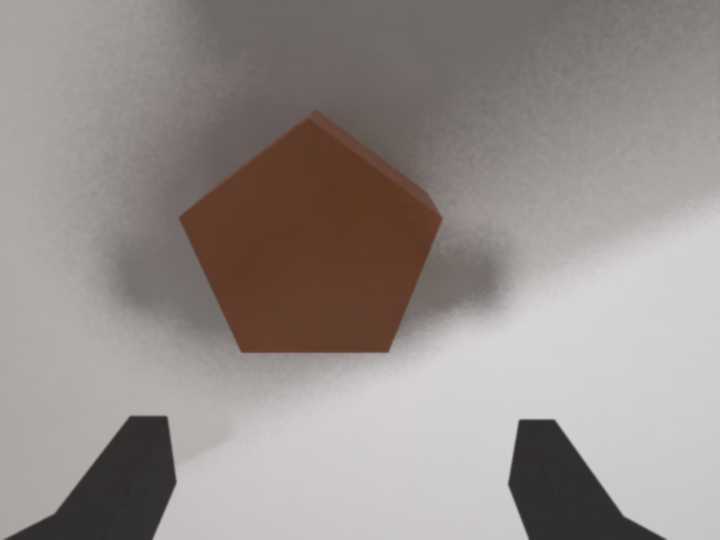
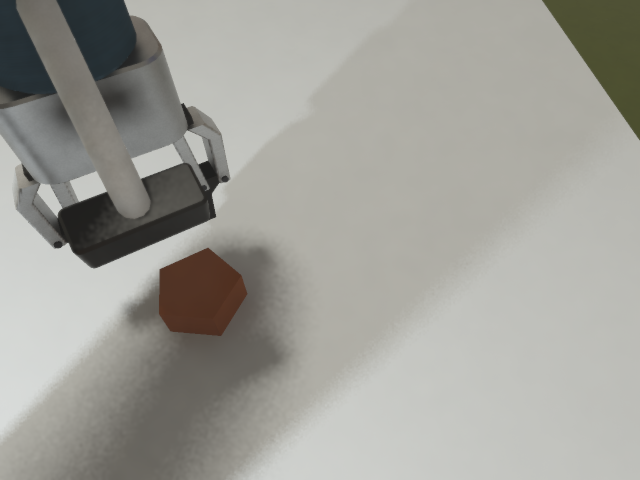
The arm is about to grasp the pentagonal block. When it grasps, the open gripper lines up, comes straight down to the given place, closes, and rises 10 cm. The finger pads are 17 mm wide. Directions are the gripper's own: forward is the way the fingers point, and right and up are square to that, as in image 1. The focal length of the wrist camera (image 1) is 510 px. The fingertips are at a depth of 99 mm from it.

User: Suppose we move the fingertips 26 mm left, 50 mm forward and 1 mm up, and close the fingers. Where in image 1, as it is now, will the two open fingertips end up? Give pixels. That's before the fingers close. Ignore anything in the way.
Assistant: [137, 323] and [371, 326]

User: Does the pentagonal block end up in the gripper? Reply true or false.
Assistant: false

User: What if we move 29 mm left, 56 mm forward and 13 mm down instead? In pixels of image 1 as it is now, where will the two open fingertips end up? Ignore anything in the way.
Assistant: [140, 355] and [358, 358]

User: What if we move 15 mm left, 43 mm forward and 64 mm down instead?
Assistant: [190, 517] and [399, 518]

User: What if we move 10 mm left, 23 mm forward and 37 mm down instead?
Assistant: [178, 501] and [430, 503]

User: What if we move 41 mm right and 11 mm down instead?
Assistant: [381, 495] and [702, 496]

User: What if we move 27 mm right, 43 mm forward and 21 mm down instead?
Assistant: [322, 405] and [550, 407]

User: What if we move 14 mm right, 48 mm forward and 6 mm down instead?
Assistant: [277, 351] and [507, 354]

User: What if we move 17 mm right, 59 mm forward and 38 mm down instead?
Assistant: [296, 417] and [495, 419]
